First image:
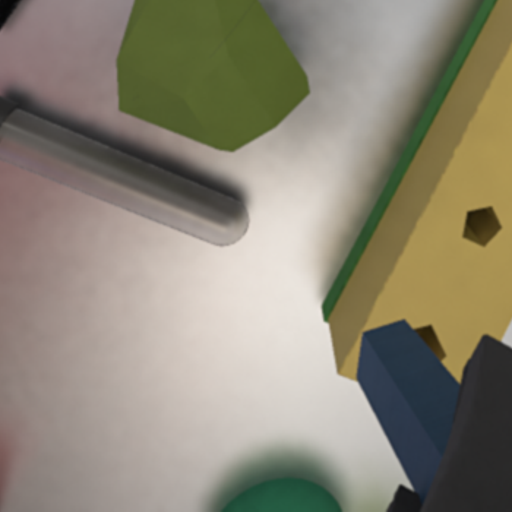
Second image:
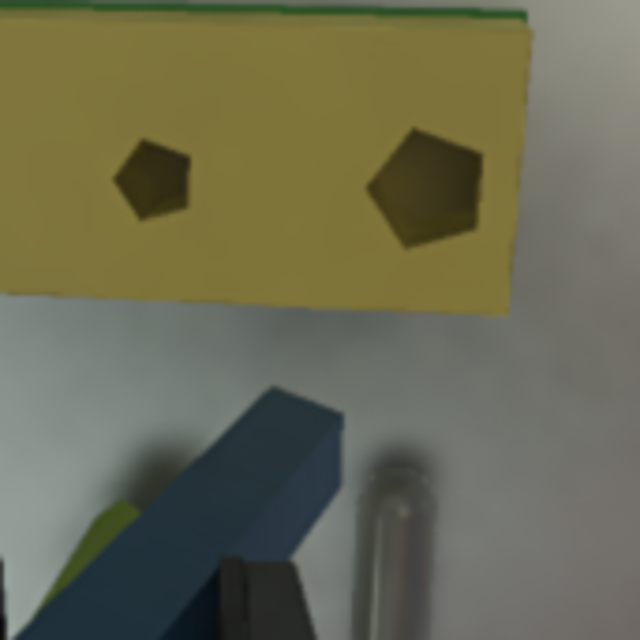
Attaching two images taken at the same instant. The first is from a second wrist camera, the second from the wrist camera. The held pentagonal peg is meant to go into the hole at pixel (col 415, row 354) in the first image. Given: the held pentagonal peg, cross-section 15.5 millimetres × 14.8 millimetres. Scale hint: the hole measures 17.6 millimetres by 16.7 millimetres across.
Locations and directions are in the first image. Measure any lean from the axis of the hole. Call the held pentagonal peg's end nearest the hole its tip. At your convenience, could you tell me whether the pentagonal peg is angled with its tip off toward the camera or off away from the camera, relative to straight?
Away
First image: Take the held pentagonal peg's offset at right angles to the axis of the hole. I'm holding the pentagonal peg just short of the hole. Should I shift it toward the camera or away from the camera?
I should shift it away from the camera.
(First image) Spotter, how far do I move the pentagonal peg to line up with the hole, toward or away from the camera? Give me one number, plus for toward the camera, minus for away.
-29.0 mm
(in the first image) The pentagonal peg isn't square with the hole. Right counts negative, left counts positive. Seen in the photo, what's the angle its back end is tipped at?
-6.1°
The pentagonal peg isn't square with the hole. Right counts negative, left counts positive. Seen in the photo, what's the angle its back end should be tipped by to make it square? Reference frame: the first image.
6.1°
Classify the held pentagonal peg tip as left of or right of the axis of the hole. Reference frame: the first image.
left
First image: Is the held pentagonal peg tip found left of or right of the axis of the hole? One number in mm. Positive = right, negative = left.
-6.2
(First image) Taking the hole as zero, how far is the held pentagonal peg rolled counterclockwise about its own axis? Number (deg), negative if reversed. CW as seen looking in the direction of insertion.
+1.3
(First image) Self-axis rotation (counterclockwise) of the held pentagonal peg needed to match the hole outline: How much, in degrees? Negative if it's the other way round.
-1.3
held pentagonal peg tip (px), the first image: (388, 355)
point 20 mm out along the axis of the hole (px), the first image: (428, 388)
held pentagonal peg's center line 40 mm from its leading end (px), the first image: (435, 423)
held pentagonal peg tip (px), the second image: (290, 447)
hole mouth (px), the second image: (428, 190)
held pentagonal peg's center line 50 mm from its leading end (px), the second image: (179, 575)
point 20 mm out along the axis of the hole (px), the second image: (428, 209)
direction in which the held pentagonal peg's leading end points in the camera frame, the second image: [0.30, -0.33, 0.89]
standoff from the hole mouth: 51.7 mm
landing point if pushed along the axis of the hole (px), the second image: (315, 357)
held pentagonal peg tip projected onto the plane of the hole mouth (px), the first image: (362, 272)
